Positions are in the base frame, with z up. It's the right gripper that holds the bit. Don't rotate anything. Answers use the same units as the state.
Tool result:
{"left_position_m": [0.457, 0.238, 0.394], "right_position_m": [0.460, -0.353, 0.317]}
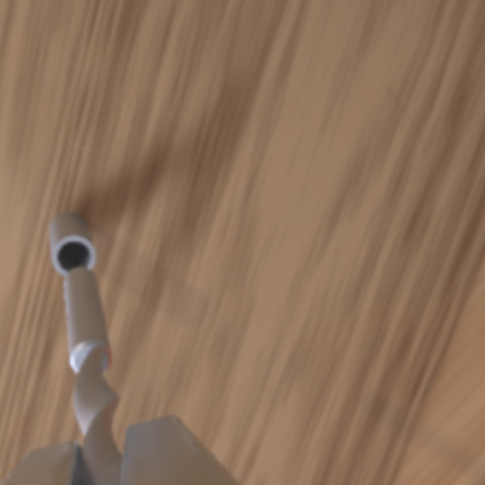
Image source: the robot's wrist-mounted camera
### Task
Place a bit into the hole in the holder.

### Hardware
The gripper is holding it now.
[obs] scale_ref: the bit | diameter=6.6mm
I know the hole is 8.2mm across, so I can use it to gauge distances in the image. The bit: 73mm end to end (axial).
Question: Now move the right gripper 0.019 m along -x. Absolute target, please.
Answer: [0.441, -0.353, 0.317]
